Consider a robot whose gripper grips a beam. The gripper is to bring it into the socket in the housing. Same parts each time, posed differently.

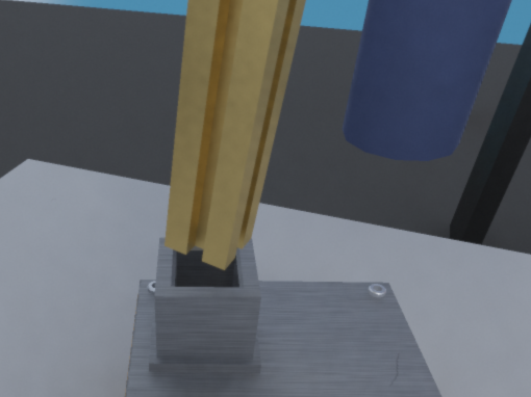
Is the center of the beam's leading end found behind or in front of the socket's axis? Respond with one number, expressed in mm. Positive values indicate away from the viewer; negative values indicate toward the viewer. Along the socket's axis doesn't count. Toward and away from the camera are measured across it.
-6.3
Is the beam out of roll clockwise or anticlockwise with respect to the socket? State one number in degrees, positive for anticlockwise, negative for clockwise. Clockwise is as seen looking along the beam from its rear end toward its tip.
-28
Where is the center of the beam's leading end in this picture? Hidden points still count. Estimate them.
(208, 241)
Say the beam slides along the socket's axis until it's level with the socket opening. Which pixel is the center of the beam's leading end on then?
(207, 280)
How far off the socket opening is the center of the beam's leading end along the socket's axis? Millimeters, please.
11.3 mm

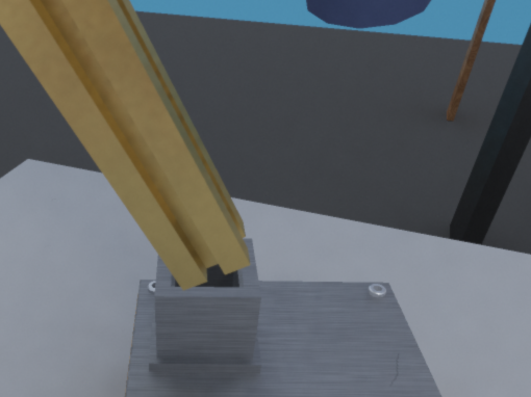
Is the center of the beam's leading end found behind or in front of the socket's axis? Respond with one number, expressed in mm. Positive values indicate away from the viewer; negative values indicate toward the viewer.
-14.8
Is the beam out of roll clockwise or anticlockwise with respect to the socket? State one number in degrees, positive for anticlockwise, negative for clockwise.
1
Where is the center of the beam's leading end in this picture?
(214, 255)
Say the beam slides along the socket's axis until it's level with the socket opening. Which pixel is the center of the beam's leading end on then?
(211, 303)
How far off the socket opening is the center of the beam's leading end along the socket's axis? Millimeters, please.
13.6 mm

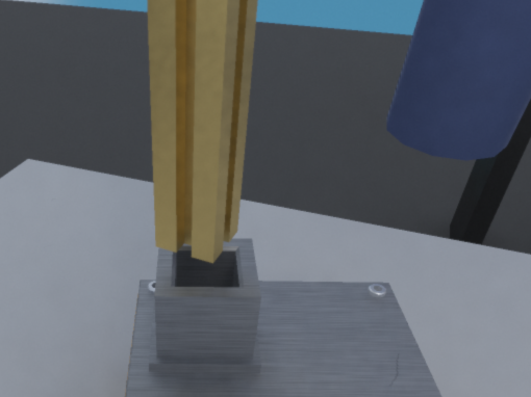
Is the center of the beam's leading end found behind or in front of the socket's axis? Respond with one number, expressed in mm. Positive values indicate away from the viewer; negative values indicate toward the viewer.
0.0
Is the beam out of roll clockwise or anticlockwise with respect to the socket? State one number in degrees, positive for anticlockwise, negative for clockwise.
-26
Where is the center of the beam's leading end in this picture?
(197, 238)
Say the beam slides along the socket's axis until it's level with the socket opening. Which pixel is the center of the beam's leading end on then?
(196, 265)
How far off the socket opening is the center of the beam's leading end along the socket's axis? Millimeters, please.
7.9 mm

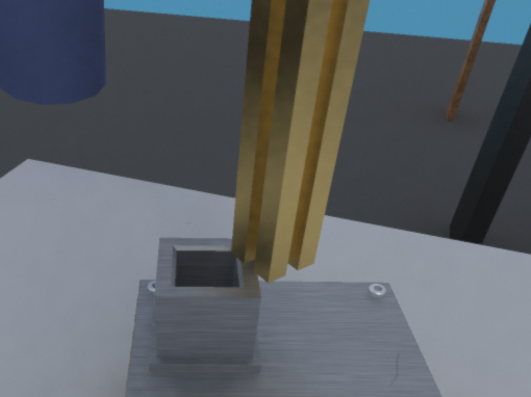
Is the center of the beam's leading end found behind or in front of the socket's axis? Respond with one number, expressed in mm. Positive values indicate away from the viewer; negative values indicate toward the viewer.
5.2
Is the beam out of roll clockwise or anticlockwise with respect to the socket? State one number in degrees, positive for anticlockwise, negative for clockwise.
33
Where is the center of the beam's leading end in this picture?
(271, 258)
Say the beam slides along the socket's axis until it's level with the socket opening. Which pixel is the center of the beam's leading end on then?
(271, 258)
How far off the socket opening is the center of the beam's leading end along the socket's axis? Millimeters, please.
0.1 mm

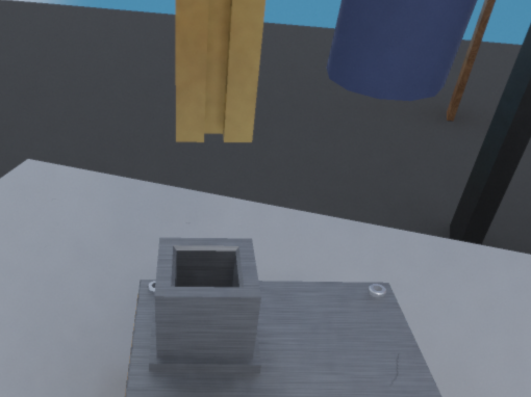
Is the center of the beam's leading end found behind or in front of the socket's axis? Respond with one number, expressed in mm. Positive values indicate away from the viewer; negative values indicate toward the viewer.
0.0
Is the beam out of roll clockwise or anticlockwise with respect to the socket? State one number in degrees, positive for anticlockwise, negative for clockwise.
0
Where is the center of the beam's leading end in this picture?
(212, 127)
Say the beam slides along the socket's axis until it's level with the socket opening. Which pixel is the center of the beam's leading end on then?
(206, 265)
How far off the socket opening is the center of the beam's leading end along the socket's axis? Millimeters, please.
35.6 mm

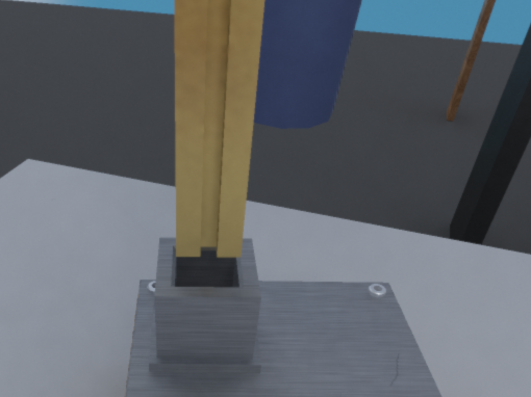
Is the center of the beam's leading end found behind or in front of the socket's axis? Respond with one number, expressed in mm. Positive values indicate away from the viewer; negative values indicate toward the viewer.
-0.2
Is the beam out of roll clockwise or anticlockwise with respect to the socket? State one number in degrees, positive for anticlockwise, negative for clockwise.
0
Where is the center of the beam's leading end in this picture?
(207, 239)
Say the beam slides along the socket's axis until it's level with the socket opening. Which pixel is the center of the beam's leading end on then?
(206, 265)
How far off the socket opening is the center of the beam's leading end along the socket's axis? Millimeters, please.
8.1 mm

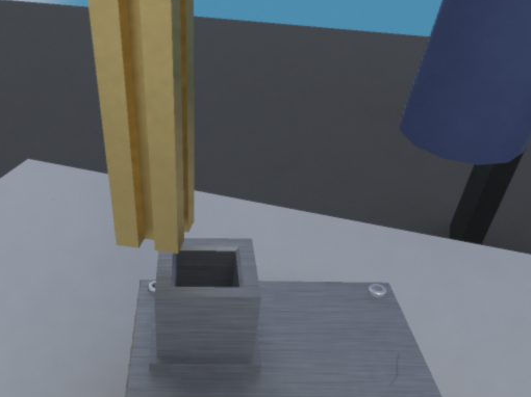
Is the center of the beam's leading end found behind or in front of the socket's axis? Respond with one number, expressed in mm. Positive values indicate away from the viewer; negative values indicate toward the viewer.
0.1
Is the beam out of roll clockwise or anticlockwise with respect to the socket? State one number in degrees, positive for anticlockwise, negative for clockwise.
-15
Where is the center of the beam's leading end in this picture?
(156, 232)
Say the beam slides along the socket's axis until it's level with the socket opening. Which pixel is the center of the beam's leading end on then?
(157, 264)
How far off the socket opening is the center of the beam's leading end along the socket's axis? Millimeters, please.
9.6 mm

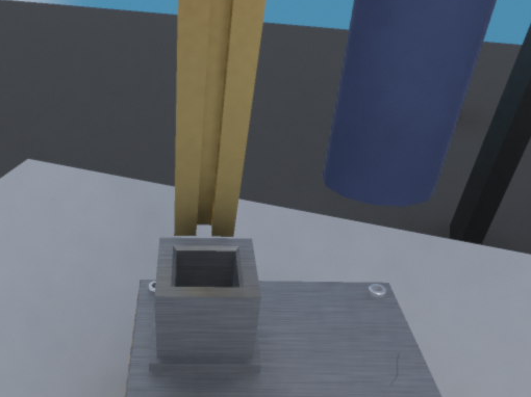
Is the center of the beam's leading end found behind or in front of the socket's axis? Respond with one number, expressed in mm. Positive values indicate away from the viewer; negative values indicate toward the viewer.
11.5
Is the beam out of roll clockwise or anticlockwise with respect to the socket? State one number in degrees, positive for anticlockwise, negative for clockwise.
1
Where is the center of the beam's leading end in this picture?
(203, 216)
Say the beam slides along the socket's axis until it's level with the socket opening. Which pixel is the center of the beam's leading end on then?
(202, 240)
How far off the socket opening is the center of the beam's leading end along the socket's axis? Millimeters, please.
7.3 mm
